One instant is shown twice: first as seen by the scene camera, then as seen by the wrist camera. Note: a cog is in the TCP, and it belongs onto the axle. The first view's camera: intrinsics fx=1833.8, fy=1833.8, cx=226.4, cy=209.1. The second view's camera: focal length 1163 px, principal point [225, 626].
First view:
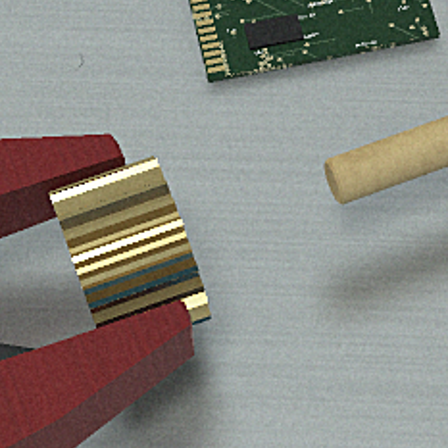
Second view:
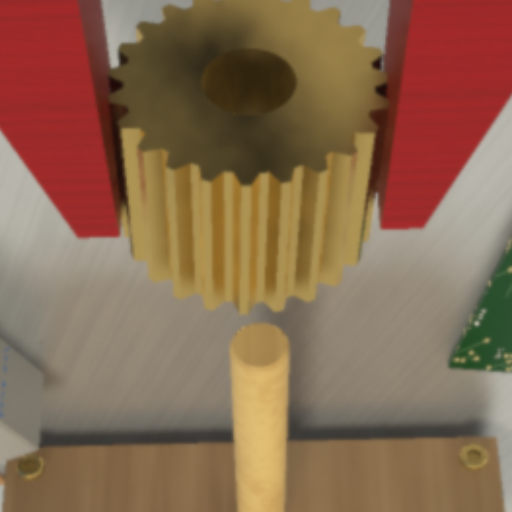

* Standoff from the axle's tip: 30.4 mm
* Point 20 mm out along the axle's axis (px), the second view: [258, 255]

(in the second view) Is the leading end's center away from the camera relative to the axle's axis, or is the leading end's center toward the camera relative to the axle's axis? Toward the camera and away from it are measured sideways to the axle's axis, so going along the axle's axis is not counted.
Toward

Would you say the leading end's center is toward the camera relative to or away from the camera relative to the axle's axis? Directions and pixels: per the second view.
Toward

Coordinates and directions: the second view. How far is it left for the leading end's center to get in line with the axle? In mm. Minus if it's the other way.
-1.5
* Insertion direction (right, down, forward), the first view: [0.93, -0.33, 0.14]
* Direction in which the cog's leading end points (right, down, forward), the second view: [0.00, 0.43, 0.90]
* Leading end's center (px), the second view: [246, 216]
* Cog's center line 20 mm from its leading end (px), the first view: [78, 274]
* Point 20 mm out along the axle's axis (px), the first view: [232, 218]
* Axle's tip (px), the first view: [332, 182]
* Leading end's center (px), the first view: [181, 237]
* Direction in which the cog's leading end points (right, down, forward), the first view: [0.94, -0.33, 0.09]
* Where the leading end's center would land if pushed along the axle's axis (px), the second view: [249, 360]
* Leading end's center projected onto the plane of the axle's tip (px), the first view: [335, 182]

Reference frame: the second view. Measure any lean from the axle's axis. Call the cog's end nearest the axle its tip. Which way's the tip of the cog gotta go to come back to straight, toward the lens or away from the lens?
Away
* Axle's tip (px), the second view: [259, 345]

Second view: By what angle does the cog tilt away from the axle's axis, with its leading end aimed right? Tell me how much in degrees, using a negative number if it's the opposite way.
-2

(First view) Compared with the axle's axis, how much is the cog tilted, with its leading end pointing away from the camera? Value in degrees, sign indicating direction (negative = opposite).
-3

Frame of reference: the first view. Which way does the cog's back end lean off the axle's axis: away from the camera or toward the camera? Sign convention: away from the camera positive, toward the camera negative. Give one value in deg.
3
